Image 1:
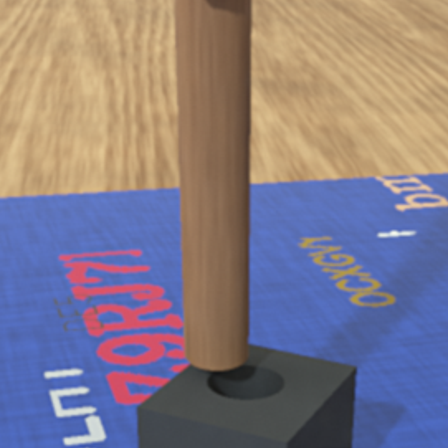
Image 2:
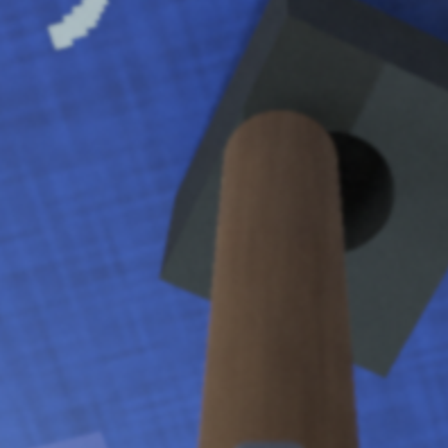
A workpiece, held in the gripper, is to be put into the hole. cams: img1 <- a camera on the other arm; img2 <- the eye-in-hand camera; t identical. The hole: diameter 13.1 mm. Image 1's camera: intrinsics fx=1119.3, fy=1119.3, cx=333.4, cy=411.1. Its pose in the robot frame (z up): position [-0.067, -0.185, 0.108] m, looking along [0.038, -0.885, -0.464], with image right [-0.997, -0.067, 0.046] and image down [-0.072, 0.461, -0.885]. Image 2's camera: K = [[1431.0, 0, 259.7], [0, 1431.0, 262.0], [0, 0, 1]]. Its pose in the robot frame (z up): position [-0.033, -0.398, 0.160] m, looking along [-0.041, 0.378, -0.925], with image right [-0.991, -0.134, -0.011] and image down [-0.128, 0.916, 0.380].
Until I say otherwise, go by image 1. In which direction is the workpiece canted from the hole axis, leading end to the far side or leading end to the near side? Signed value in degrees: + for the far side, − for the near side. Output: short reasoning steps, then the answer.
If it were straight, the workpiece would be seen about 65° from end-on
It's seen about 60° from end-on
Its rear end leans 65 - 60 = 5° to the near side, so its leading end points to the far side
=> 5

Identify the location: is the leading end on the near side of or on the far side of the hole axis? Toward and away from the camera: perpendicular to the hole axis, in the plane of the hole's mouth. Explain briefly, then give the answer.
Image 1: leading end at (216,353), hole at (245,382)
Image 2: leading end at (280,162), hole at (329,193)
Let g be the gap along the axis, d the offset away from image 1's camera, and s the offset to the right in image 1
s ≈ -4.9 mm
In image 1 it looks 4.8 mm out along the axis: 0.9 g + 0.44 d + 0.01 s = 4.8
In image 2 it looks -3.4 mm out along the axis: 0.34 g - 0.94 d + 0.1 s = -3.4
Solving: g = 3.3 mm, d = 4.3 mm
=> far side

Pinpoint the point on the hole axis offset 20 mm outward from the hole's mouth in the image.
(247,269)

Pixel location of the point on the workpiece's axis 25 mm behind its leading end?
(215,215)

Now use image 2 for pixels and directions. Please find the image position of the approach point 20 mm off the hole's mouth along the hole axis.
(337,271)

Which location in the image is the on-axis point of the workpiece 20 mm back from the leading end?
(279,260)

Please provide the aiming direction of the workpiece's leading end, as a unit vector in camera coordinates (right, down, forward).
[0.01, -0.47, 0.88]

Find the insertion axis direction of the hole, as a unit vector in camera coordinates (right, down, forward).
[0.01, -0.38, 0.93]

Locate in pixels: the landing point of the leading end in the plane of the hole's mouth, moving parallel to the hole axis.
(280,152)

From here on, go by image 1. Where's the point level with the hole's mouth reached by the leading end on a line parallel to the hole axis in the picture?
(216,370)

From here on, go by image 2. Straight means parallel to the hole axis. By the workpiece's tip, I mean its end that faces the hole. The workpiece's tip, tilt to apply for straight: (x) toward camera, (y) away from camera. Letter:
y

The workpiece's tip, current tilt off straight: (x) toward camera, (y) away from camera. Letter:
x
